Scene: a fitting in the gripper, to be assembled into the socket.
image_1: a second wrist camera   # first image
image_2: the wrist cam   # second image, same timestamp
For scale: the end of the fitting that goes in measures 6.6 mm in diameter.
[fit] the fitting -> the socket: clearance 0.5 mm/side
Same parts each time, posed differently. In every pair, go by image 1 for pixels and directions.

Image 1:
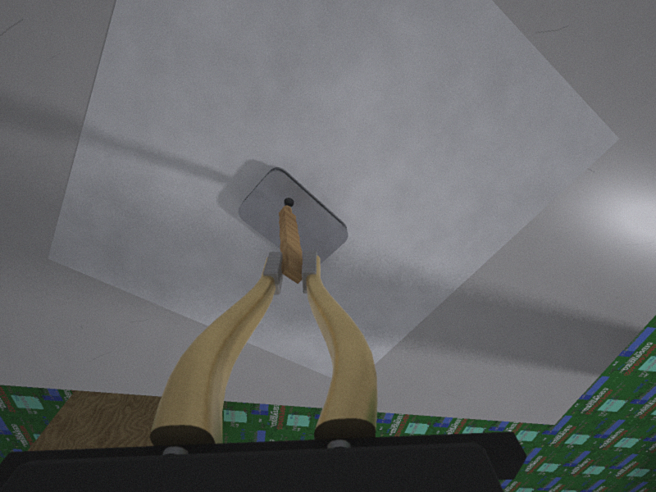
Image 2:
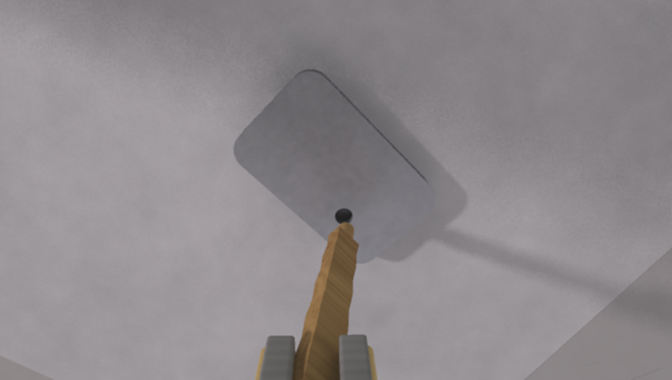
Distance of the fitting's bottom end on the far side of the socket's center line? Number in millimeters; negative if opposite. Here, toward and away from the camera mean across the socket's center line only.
0.4

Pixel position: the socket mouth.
(288, 202)

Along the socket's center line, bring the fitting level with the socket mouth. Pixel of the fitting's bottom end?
(288, 203)

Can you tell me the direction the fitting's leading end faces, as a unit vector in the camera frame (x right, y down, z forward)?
[-0.16, -0.48, 0.86]

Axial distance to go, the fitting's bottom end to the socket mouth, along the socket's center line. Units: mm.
13.1 mm

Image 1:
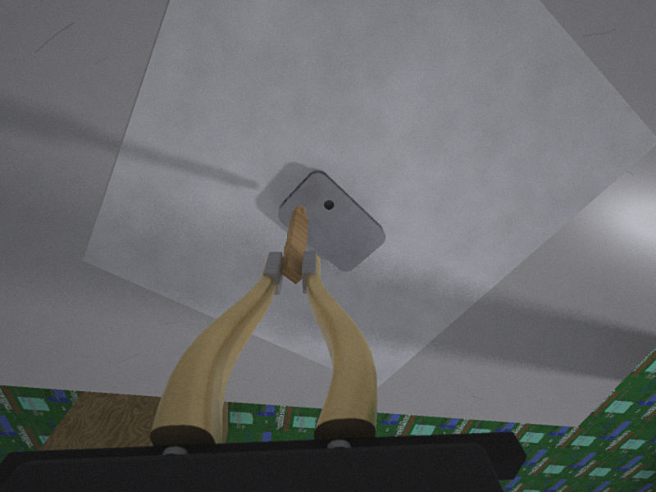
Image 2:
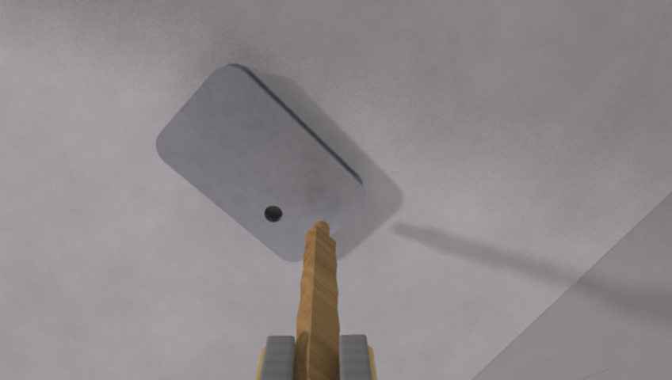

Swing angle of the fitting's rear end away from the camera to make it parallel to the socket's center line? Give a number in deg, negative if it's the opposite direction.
0

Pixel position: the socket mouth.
(329, 205)

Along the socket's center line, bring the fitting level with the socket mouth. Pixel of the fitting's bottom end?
(301, 204)

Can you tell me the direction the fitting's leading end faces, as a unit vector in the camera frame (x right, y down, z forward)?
[-0.03, -0.48, 0.87]

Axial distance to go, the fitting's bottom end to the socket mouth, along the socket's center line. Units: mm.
10.9 mm

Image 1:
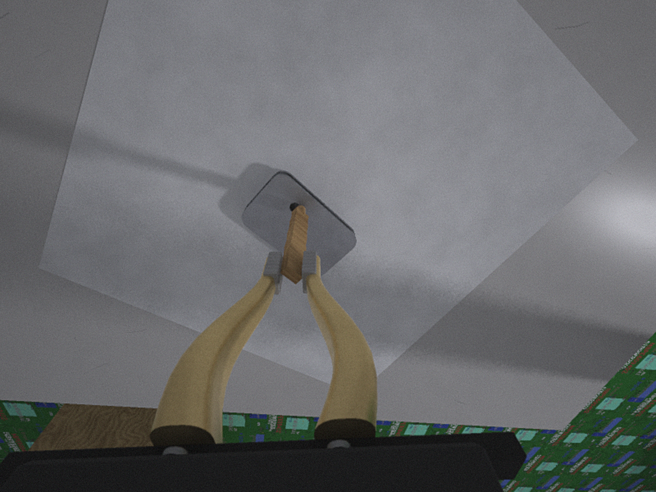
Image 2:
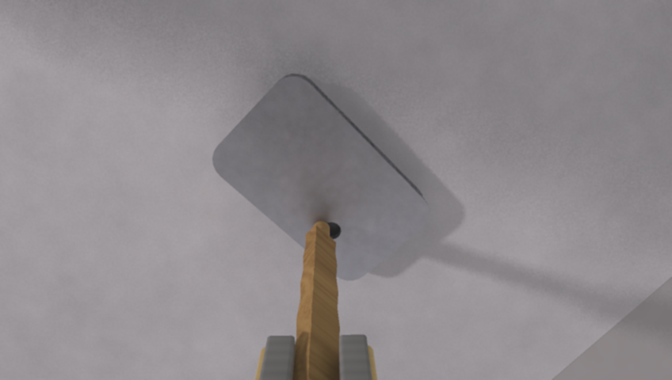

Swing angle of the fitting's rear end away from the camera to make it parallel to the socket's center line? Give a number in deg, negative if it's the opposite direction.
0

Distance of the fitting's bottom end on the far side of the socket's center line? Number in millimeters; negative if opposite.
0.6

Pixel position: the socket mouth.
(295, 207)

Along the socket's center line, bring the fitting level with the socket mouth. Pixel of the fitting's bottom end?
(300, 209)

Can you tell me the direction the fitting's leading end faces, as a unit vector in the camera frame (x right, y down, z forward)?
[-0.03, -0.49, 0.87]

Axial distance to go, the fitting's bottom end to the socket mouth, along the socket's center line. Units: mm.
0.6 mm
